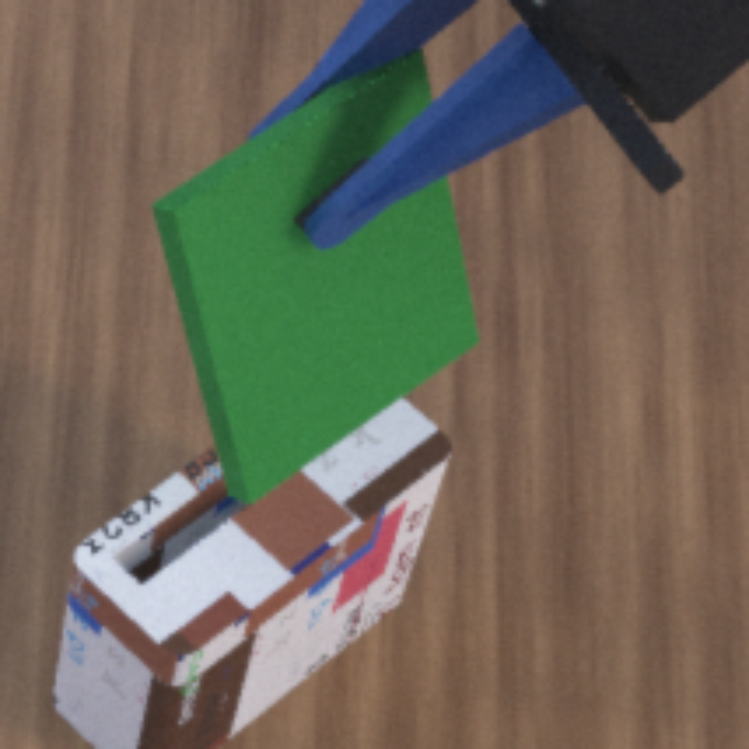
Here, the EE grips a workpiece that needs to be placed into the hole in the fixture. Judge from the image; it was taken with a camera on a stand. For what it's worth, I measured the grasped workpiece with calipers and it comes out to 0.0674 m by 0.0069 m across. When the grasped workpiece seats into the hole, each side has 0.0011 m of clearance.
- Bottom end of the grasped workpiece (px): [356, 418]
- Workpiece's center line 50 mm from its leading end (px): [308, 211]
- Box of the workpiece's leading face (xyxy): [228, 335, 479, 505]
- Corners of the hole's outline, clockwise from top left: [112, 556], [342, 385], [371, 410], [141, 583]
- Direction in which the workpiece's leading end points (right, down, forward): [0.27, 0.75, 0.61]
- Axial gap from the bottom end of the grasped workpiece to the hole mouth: 13.3 mm
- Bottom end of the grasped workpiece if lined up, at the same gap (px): [253, 444]
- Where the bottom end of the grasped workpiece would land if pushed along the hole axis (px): [345, 455]

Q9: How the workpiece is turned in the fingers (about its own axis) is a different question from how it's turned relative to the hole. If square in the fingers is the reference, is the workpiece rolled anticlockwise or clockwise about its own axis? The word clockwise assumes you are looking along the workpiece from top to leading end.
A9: Anticlockwise

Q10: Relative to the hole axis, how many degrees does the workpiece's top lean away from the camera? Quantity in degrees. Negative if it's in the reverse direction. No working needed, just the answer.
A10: 16.7

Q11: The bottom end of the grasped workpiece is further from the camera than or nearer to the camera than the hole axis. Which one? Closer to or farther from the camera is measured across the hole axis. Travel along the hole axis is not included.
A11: Further

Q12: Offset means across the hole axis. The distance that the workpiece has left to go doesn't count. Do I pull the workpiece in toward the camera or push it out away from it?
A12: Pull it in toward the camera, 13.1 mm.

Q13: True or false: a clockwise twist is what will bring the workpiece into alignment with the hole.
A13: False

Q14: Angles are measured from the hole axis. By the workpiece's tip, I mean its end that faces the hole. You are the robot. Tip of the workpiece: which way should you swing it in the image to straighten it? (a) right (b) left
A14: b

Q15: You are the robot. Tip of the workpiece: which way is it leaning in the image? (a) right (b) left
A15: a
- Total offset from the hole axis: 23.5 mm
